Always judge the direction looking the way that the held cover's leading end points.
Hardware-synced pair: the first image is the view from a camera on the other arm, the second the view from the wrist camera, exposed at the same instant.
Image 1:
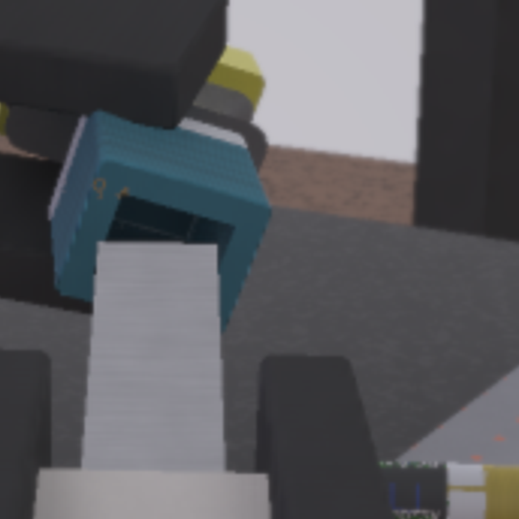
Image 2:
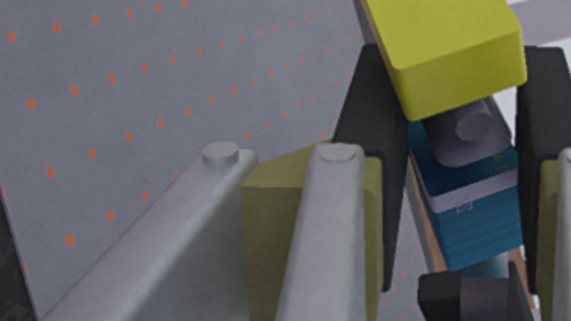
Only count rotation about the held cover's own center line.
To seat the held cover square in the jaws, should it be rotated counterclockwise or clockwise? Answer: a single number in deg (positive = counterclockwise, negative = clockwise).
-19
